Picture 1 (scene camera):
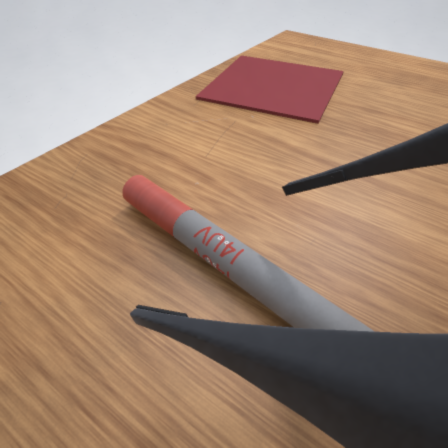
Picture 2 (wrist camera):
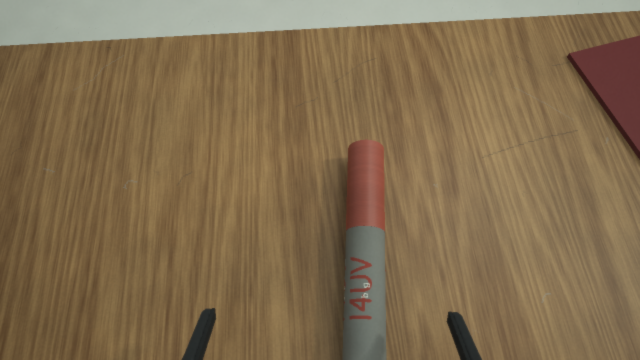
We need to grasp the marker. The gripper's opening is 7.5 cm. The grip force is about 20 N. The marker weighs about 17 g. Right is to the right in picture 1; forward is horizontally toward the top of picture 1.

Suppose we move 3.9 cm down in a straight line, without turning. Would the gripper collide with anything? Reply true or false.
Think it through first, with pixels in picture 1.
Path of the gripper's tip: (223, 241) to (223, 302)
Height above the table: 3.4 cm to -0.5 cm
After 3.3 cm, a finger hits the table at (277, 248).
Answer: true
